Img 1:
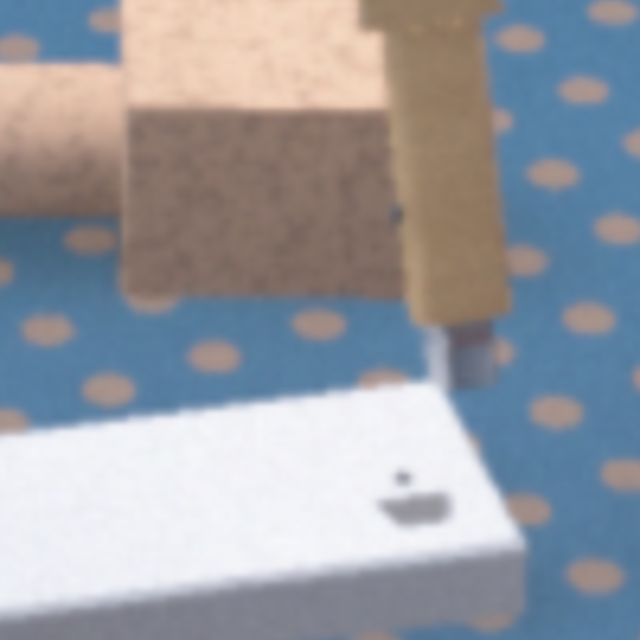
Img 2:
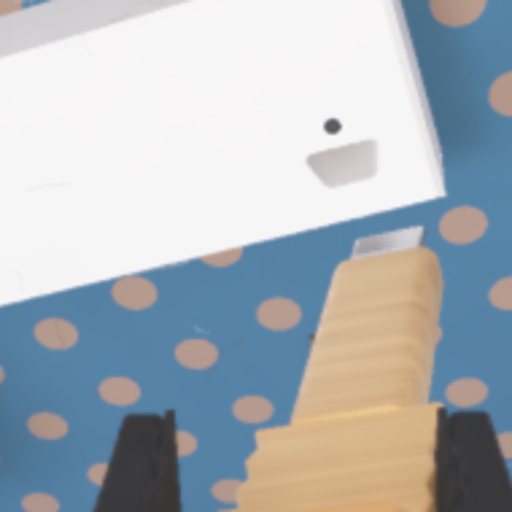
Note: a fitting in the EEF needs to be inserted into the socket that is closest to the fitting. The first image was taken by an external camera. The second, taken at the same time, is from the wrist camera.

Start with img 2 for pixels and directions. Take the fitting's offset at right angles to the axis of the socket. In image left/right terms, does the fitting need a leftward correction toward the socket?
Yes
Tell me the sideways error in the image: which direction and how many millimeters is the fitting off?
Right, 4.7 mm
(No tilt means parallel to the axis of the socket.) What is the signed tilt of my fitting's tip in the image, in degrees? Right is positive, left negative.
7°
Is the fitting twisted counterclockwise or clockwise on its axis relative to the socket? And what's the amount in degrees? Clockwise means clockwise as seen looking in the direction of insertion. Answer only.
1° clockwise
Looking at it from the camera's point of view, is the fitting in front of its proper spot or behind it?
front
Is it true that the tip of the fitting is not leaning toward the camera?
Yes
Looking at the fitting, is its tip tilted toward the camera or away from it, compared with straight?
away
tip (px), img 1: (468, 384)
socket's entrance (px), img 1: (418, 509)
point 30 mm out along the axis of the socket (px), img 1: (430, 273)
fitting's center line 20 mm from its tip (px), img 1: (449, 200)
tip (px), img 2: (394, 251)
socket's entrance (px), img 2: (346, 166)
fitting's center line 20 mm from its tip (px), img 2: (376, 336)
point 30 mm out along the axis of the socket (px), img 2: (353, 360)
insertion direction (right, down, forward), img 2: [0.02, -0.79, 0.61]
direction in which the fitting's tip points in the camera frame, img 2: [0.17, -0.54, 0.82]
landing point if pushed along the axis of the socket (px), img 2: (388, 157)
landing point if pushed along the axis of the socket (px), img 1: (461, 505)
